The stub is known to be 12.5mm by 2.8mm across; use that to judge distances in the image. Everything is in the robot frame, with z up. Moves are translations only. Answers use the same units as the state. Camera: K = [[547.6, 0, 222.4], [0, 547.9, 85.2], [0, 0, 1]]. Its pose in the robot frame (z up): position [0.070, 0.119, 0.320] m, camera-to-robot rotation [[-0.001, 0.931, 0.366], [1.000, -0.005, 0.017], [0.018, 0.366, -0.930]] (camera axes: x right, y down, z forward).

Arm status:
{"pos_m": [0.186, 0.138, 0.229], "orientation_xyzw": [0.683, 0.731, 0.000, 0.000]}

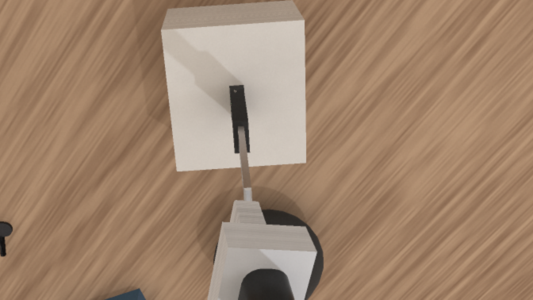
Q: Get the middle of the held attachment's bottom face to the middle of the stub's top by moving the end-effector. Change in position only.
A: [0.000, 0.003, -0.013]
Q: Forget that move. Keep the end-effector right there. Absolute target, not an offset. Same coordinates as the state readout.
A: [0.186, 0.138, 0.229]
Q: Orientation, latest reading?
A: [0.683, 0.731, 0.000, 0.000]
